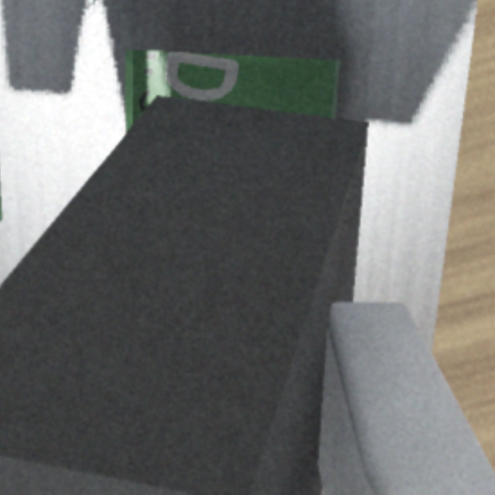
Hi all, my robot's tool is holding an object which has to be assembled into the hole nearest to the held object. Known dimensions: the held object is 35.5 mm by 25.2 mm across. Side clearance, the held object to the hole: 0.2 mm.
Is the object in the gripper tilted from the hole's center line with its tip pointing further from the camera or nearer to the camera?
Further
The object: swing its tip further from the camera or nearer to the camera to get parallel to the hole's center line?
Nearer
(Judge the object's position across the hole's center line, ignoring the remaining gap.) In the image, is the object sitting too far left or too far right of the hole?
Right
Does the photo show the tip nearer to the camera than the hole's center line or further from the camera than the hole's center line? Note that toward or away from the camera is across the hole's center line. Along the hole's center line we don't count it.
Further
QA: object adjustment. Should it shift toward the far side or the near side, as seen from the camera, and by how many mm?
Near side, 3 mm
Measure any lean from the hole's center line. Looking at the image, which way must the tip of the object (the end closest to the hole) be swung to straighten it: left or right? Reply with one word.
left
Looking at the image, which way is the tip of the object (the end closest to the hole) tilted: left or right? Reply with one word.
right
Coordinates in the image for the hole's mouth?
(227, 179)
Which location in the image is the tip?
(251, 247)
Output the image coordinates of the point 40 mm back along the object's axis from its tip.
(169, 429)
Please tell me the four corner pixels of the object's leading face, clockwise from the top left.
(156, 95), (369, 122), (344, 396), (144, 360)
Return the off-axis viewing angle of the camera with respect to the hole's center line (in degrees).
35 degrees
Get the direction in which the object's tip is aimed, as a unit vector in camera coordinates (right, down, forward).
[0.26, -0.25, 0.94]
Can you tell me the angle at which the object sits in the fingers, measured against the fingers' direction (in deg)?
15 degrees
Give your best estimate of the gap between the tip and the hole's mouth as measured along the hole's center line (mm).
10 mm
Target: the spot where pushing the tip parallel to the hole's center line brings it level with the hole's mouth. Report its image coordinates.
(254, 200)
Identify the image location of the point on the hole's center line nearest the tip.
(223, 225)
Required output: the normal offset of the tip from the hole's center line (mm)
5 mm
